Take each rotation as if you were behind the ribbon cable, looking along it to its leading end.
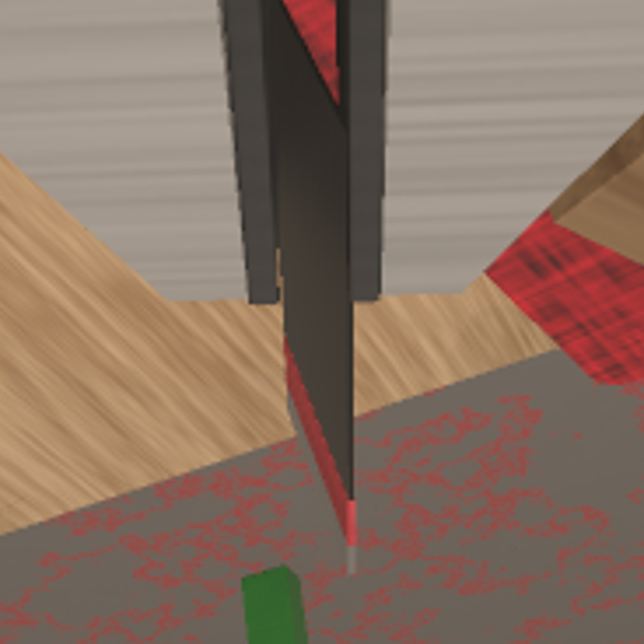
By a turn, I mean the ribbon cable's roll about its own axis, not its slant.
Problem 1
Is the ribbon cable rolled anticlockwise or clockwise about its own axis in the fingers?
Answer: anticlockwise
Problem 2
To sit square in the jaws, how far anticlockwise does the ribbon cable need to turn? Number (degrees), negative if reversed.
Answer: -16.3
